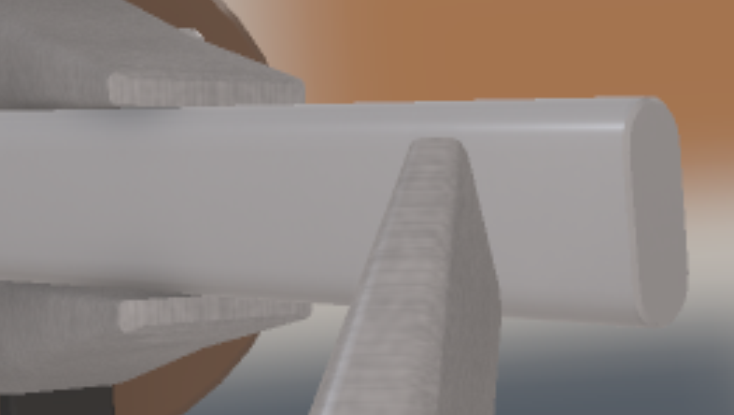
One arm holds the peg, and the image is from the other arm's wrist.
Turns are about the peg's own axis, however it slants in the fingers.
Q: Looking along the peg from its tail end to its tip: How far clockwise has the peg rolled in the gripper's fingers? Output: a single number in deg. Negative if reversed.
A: 6.9

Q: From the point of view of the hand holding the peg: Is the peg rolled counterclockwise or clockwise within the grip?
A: clockwise

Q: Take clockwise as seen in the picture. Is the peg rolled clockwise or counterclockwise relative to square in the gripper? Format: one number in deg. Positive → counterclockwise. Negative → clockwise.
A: 6.9
